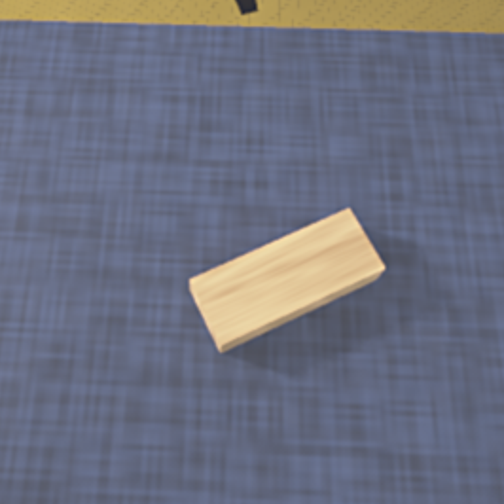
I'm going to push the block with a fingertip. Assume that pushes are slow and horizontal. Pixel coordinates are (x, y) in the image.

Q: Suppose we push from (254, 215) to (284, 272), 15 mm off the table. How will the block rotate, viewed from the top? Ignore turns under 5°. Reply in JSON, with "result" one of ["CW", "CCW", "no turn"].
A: {"result": "no turn"}

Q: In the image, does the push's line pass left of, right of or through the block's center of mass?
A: Through it

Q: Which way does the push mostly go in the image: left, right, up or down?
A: down
